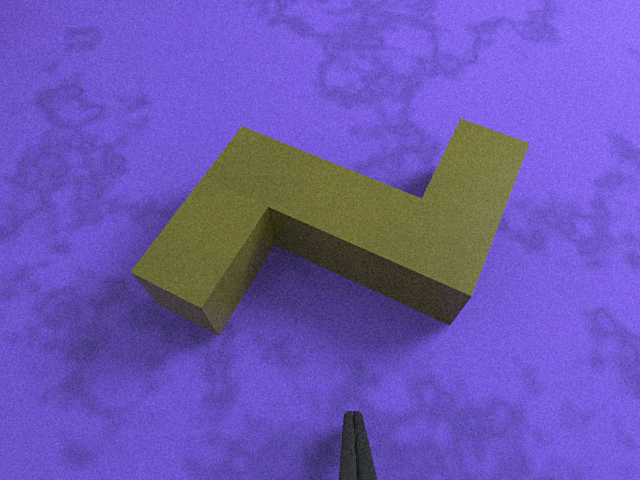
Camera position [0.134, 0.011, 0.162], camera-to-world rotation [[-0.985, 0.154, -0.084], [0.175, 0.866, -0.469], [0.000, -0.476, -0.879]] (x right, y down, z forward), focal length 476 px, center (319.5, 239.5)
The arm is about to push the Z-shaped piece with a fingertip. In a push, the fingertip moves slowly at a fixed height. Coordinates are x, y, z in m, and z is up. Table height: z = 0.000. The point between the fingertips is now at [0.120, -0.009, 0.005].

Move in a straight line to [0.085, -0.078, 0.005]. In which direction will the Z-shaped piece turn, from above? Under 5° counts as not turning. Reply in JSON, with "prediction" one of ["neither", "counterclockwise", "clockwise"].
{"prediction": "counterclockwise"}

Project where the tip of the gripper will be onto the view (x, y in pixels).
[403, 213]

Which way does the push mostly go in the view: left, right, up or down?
up

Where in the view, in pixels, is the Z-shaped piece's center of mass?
[343, 223]
